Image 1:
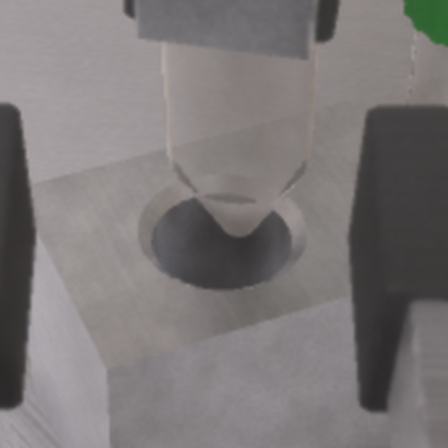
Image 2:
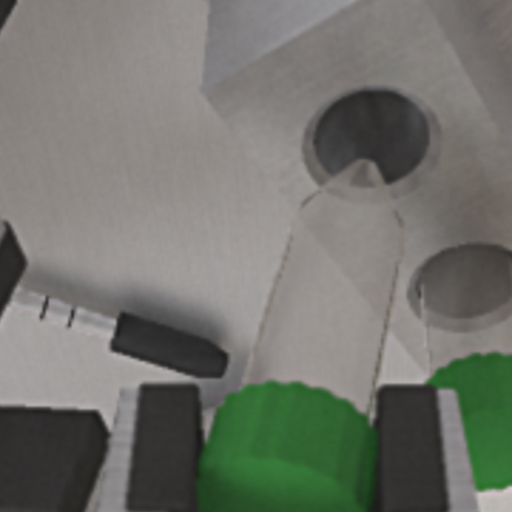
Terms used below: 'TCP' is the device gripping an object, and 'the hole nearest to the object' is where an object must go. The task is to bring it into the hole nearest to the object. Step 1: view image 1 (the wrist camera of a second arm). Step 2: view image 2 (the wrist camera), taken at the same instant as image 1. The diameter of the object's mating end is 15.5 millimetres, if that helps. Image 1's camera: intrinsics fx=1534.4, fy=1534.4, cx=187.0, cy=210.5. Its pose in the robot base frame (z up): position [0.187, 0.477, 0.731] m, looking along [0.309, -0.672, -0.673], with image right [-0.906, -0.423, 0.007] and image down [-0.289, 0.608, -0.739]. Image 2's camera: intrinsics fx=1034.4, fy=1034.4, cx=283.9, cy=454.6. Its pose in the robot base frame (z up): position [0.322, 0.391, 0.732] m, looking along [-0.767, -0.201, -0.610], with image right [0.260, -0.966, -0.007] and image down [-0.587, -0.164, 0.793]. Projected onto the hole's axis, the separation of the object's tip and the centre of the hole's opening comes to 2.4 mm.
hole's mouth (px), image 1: x=222, y=230
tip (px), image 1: x=239, y=223
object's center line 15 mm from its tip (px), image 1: x=239, y=140
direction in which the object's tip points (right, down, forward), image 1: [0.02, 0.60, 0.80]
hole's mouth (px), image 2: x=372, y=147
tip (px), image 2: x=364, y=170
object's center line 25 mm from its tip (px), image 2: x=333, y=291
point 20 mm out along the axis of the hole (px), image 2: x=378, y=242
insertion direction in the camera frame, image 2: [0.01, -0.79, 0.61]
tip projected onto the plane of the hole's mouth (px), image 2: x=363, y=159
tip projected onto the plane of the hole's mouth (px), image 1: x=238, y=238
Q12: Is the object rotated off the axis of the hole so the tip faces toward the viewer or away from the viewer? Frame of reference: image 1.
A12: away
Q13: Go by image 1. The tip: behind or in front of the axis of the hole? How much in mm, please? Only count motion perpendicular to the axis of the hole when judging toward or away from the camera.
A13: 1.3 mm in front
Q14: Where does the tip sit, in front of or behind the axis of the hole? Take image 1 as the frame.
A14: in front
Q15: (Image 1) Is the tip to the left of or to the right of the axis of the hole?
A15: right
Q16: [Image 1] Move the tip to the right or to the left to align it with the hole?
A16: left
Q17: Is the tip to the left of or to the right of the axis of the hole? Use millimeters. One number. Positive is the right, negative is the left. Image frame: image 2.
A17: -1.3
